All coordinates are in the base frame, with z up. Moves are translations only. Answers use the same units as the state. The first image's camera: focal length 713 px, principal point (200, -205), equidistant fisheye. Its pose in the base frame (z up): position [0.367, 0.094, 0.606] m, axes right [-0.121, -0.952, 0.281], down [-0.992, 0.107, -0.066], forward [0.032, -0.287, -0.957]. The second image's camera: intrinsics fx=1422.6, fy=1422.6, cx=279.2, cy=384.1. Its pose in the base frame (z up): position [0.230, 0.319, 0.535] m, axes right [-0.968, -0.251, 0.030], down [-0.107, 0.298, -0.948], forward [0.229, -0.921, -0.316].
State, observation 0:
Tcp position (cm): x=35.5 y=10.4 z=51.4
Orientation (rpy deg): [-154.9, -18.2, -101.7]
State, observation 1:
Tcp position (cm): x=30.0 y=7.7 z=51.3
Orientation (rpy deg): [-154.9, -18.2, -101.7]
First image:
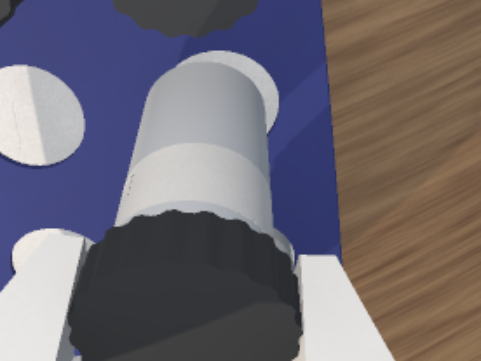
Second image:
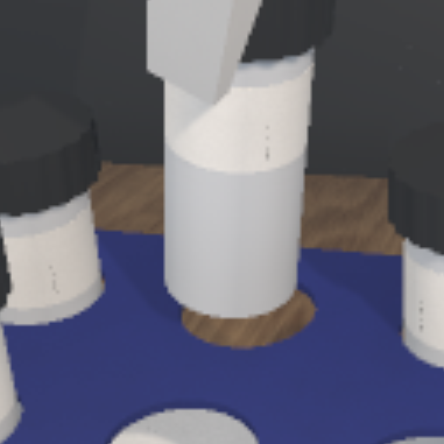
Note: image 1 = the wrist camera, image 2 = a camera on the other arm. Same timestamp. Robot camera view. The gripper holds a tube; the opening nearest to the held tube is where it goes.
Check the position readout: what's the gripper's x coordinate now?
30.0
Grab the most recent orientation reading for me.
[-154.9, -18.2, -101.7]
